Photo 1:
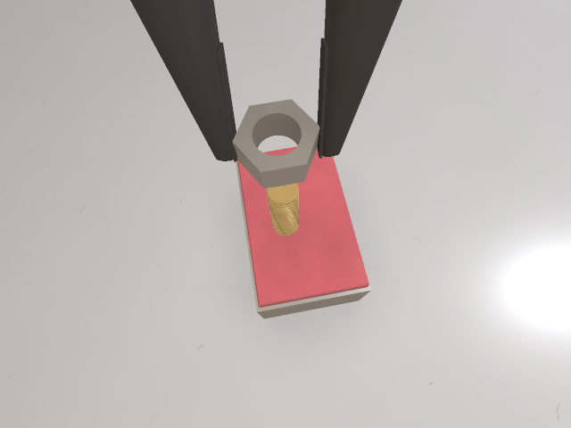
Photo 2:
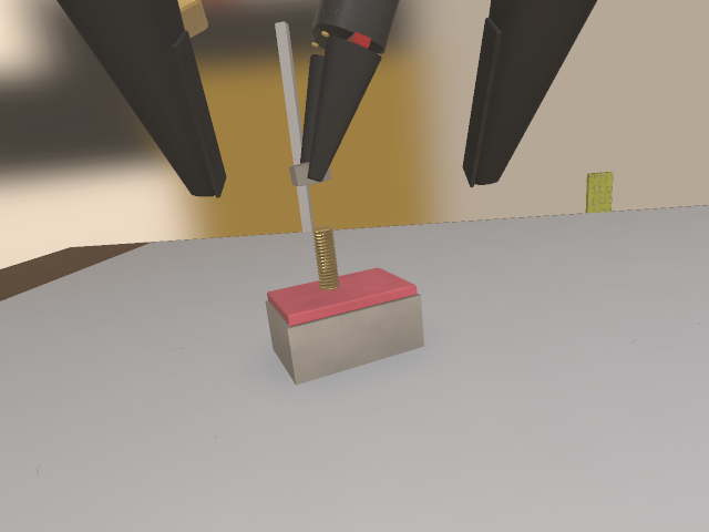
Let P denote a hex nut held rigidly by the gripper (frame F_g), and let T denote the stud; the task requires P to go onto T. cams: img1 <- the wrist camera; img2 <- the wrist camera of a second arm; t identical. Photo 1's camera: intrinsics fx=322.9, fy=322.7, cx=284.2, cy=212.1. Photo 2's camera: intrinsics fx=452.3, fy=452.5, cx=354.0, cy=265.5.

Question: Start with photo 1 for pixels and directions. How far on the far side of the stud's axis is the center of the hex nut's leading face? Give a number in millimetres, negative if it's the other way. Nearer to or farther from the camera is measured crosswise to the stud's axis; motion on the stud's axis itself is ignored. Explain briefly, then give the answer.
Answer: Photo 1: lower end at (278, 154), stud at (282, 188)
Photo 2: lower end at (311, 182), stud at (322, 228)
Let g be the gap along the axis, d the offset away from photo 1's camera, and s the offset to the right in photo 1
s ≈ -0.4 mm
In photo 1 it looks 12.8 mm out along the axis: 0.46 g + 0.89 d = 12.8
In photo 2 it looks 33.9 mm out along the axis: 0.98 g + 0.04 d - 0.17 s = 33.9
Solving: g = 34.7 mm, d = -3.5 mm
Answer: -3.5
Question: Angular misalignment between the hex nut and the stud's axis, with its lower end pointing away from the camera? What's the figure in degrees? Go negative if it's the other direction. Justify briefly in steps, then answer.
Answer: Lower end at (278, 154)
10 mm back along its center line: (277, 139)
If it were straight, that would be at (276, 138)
The difference has a component of 1.8 px toward the camera
At about 2.42 px/mm, that's 1.8 / 2.42 = 0.7 mm
Its rear end leans asin(0.7 / 10) = 4° that way, so its lower end points away from the camera
Answer: 4
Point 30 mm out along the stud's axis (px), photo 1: (279, 153)
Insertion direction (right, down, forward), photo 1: [0.04, 0.39, 0.92]
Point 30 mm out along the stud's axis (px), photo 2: (317, 188)
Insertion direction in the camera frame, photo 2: [0.10, 0.96, 0.27]
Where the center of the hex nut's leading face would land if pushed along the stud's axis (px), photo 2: (317, 228)
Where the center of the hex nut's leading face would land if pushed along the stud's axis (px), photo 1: (282, 195)
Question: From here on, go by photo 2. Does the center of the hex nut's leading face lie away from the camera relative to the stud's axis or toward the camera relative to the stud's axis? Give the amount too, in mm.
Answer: Toward, 0.4 mm
